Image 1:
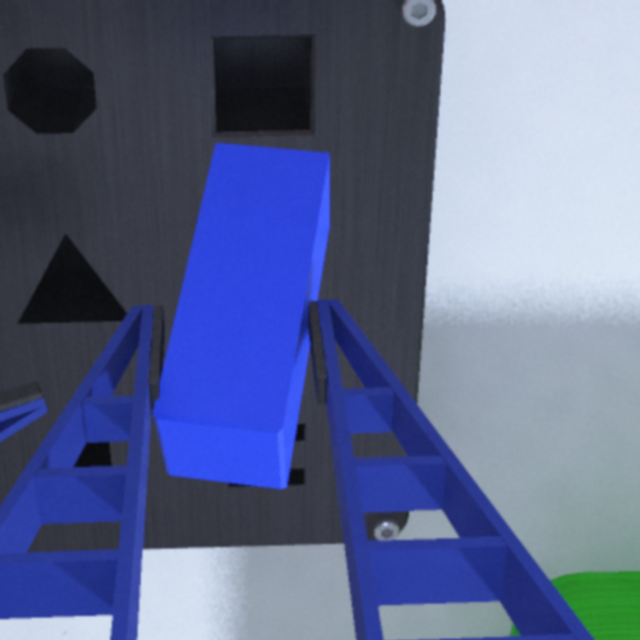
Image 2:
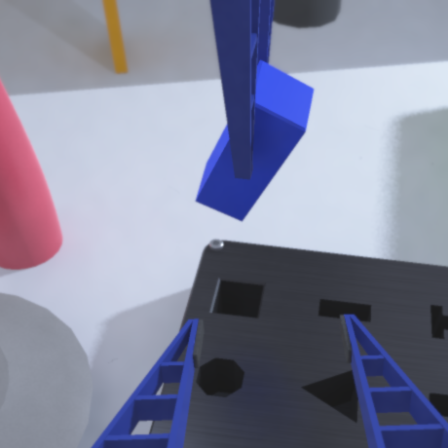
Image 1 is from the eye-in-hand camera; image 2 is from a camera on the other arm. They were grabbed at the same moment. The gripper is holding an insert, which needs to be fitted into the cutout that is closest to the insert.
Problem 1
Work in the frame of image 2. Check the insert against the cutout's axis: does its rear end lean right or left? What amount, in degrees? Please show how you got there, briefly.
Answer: Tip at (223, 193)
30 mm back along its center line: (258, 136)
If it were straight, that would be at (220, 111)
The difference has a component of 37.2 px right
At about 3.37 px/mm, that's 37.2 / 3.37 = 11.0 mm
Its rear end leans asin(11.0 / 30) = 22° that way, so its tip points left
So: Right, 22°
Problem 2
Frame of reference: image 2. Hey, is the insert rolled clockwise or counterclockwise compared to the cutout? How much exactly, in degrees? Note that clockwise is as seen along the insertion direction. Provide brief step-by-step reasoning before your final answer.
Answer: Across its tip, its midline runs from (201, 183) to (244, 202)
Matched to the cutout, that would run from (201, 183) to (244, 202)
So it's rolled about 0°
So: 0°
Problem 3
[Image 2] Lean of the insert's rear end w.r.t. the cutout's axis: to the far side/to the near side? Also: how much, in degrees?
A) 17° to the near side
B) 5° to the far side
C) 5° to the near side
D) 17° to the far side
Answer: A
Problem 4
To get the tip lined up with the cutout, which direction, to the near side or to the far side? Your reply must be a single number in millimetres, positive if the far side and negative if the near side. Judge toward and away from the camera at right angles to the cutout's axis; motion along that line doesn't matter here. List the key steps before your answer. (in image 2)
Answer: Image 2: tip at (223, 193), cutout at (238, 297)
Image 1: tip at (275, 182), cutout at (263, 87)
Let g be the gap along the axis, d the offset away from image 2's camera, and s the offset to the right in image 2
s ≈ -4.3 mm
In image 2 it looks 35.3 mm out along the axis: 0.67 g + 0.74 d + 0.01 s = 35.3
In image 1 it looks 0.5 mm across the axis (right is positive): 0.99 d + 0.11 s = 0.5
Solving: g = 51.7 mm, d = 1.0 mm
So: -1.0
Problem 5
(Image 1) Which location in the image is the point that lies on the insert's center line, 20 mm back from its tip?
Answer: (254, 288)
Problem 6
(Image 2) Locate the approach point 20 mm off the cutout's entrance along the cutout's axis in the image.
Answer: (237, 261)
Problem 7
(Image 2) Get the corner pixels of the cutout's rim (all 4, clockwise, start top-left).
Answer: (220, 278), (263, 284), (257, 317), (211, 311)
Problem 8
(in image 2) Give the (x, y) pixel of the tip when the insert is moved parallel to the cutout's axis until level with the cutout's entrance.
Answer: (227, 295)
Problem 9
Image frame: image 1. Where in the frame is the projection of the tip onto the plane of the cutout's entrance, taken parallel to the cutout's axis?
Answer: (263, 64)
